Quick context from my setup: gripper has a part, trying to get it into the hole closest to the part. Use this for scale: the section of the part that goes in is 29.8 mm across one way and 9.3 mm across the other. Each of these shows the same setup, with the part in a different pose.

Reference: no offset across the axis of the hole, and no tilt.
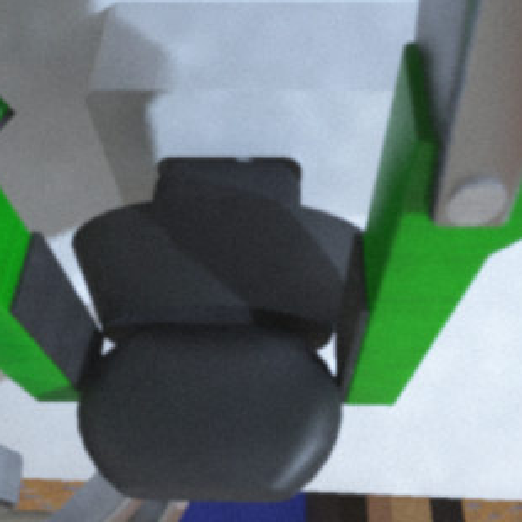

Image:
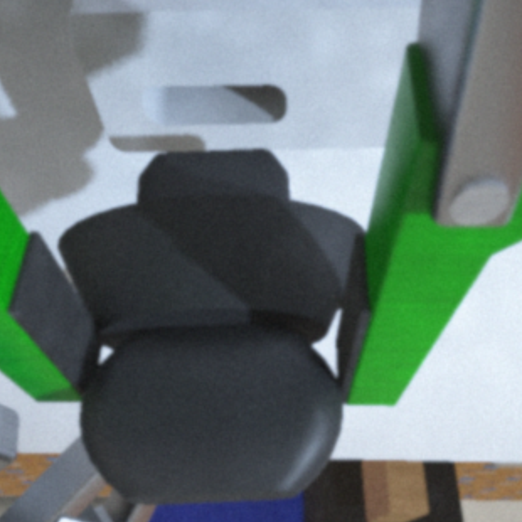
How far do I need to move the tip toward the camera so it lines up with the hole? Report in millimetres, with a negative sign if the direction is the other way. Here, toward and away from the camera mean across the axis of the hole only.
2.6
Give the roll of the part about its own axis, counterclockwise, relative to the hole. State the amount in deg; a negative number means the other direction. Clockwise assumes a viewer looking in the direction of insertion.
0
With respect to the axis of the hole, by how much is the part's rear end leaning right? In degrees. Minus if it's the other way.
2
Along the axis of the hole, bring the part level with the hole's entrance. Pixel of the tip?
(216, 116)

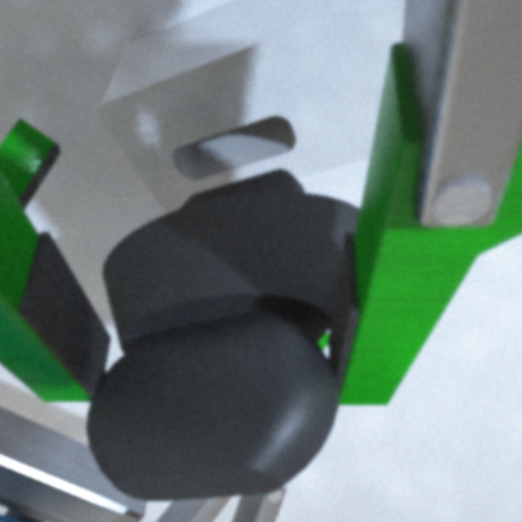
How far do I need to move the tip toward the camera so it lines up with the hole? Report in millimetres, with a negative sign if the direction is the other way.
1.0
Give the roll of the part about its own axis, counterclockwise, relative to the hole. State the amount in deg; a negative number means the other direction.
0
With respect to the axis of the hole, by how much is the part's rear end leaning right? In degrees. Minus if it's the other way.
0
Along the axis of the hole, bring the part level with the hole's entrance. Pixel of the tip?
(248, 157)

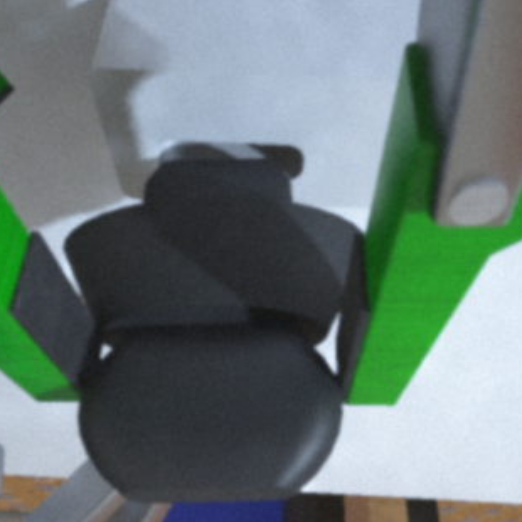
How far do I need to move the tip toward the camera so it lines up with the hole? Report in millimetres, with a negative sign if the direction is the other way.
1.8
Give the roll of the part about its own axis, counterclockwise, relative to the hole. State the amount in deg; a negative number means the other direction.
3
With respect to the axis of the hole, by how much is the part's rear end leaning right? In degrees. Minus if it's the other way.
3
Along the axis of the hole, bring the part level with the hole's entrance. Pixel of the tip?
(220, 166)

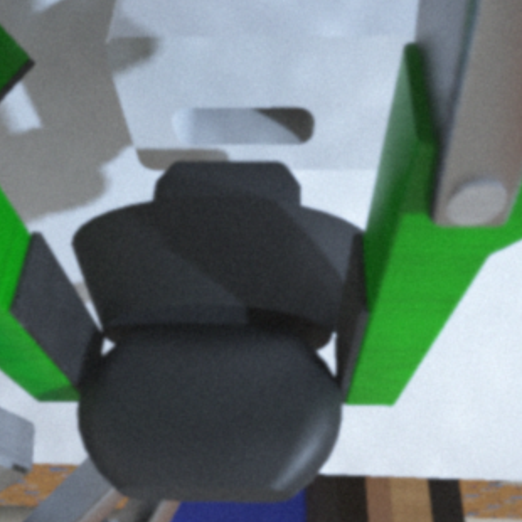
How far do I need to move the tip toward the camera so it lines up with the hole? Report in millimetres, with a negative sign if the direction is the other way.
3.0
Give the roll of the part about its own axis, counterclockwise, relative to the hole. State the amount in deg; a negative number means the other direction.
0
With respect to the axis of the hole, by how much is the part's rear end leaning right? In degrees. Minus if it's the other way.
-1
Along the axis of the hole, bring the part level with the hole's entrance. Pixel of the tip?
(232, 137)

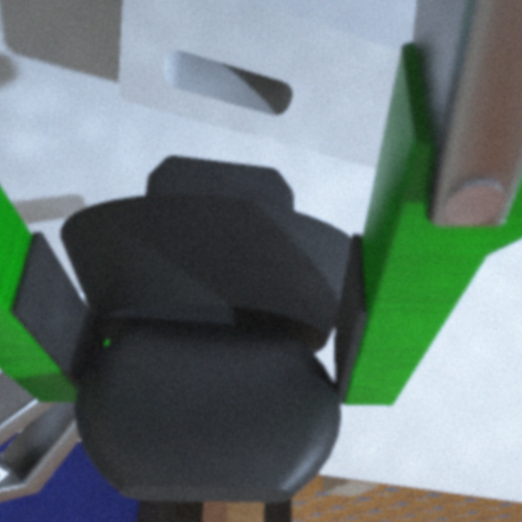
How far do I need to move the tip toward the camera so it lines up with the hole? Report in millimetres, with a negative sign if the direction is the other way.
0.1
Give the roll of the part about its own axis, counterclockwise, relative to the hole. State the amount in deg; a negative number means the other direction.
8
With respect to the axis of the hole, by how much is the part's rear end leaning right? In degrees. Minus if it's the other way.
2
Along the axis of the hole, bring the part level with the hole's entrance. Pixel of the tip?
(229, 85)

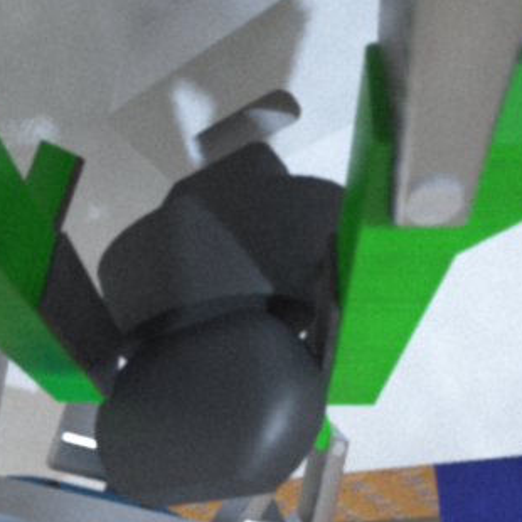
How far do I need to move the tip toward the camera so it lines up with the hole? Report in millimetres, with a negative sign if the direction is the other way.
-3.9
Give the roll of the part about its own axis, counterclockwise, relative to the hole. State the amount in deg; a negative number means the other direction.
0
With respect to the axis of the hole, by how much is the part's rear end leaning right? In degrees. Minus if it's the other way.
0
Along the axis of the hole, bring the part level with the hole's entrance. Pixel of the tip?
(228, 114)
